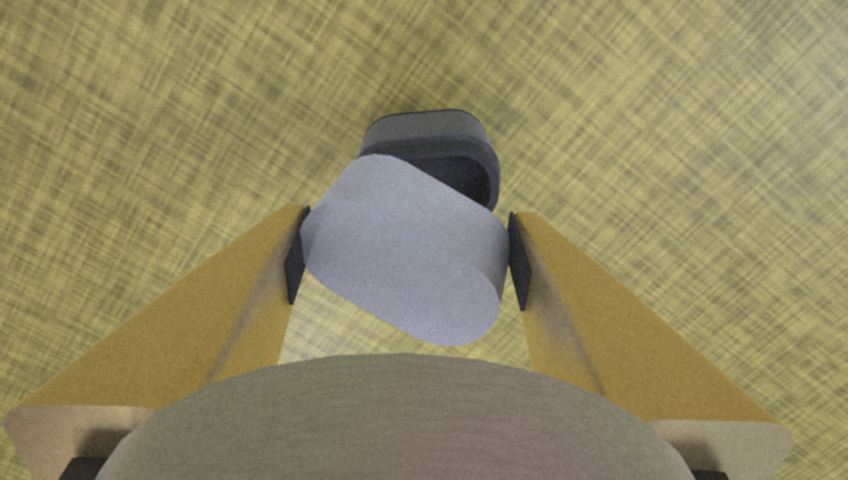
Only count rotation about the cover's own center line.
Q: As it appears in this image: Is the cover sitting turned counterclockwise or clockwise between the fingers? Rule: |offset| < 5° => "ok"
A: Clockwise
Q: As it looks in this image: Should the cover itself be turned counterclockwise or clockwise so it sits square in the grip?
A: Counterclockwise
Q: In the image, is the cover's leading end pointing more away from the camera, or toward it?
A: Away
